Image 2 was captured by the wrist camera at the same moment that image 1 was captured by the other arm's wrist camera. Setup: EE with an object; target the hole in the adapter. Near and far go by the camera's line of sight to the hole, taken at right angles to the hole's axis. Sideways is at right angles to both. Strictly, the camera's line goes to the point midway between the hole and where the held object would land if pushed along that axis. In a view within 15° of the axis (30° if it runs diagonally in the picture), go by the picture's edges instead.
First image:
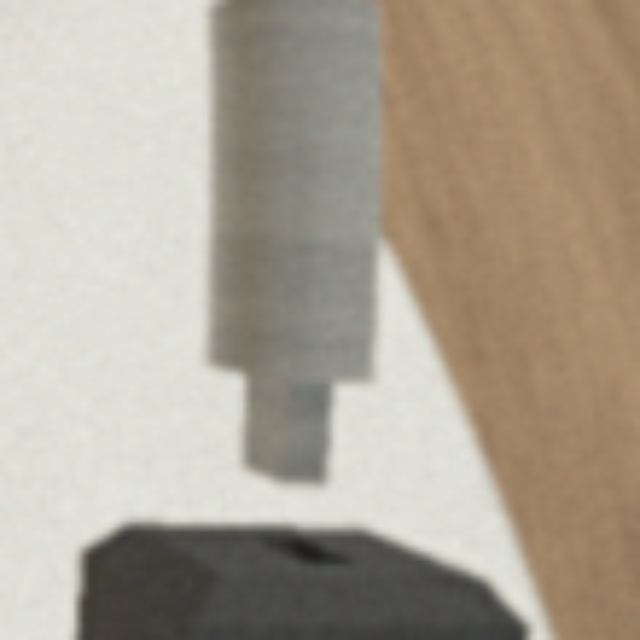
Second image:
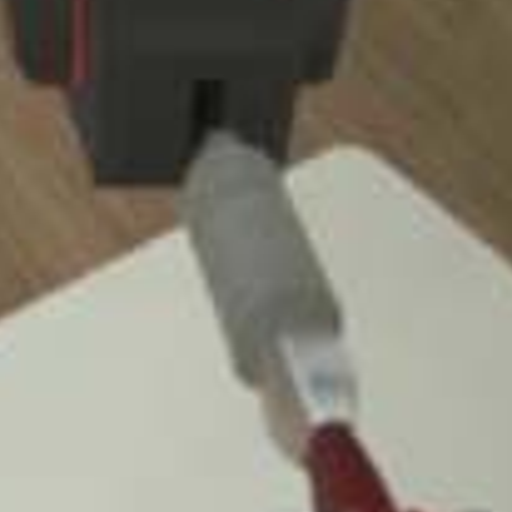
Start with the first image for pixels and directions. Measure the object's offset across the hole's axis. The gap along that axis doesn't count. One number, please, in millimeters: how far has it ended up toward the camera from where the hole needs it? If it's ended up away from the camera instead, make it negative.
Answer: -3 mm
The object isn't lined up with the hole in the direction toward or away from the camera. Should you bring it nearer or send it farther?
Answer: Nearer
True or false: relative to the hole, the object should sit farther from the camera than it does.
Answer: False
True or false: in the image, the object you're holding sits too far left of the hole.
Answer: True
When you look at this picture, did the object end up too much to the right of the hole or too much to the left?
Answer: left
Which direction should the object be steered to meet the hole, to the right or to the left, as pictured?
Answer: It should be steered to the right.
